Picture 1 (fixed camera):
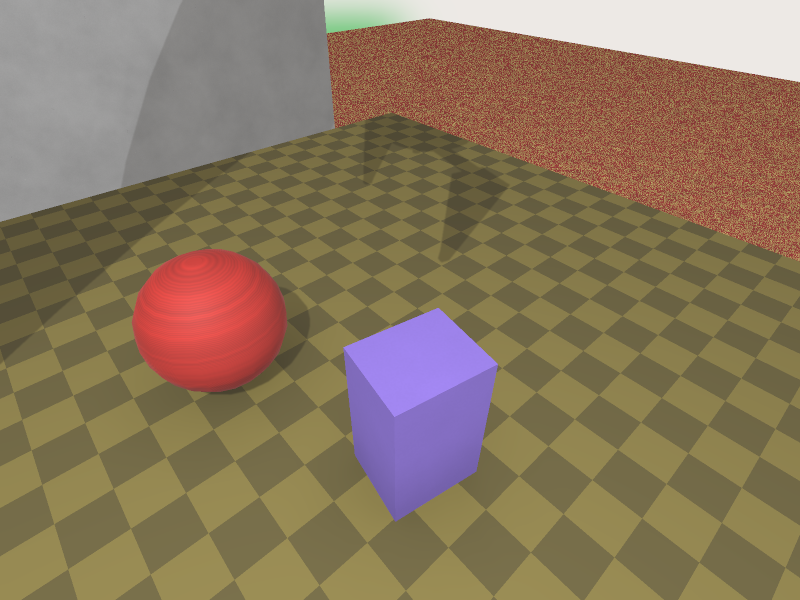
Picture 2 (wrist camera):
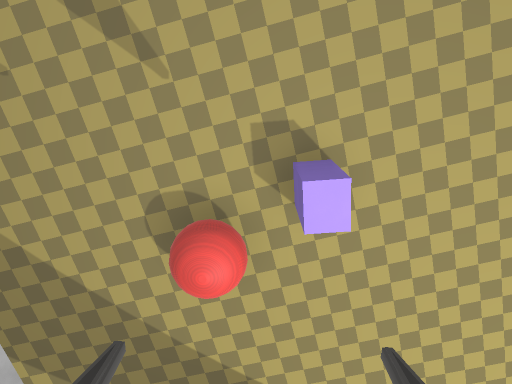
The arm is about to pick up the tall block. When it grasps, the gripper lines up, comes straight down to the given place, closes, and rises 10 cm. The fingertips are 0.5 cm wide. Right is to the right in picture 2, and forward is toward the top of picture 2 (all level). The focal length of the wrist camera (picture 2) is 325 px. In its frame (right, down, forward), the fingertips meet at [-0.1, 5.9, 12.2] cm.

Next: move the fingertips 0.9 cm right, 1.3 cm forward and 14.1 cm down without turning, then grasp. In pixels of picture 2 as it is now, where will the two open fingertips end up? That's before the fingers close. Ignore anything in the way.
[206, 197] and [329, 200]

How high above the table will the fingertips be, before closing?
4.7 cm

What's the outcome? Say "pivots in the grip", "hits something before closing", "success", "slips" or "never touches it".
hits something before closing

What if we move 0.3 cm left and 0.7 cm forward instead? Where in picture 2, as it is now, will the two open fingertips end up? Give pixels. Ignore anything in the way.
[115, 331] and [374, 337]

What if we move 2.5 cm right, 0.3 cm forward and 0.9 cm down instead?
[196, 323] and [436, 329]

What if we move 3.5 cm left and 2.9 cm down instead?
[74, 298] and [282, 303]

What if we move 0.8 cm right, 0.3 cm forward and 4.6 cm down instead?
[176, 273] and [365, 278]

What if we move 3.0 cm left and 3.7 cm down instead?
[95, 288] and [292, 293]

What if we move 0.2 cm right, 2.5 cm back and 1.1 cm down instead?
[147, 373] and [370, 378]

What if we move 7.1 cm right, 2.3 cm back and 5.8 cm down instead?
[296, 302] and [466, 306]
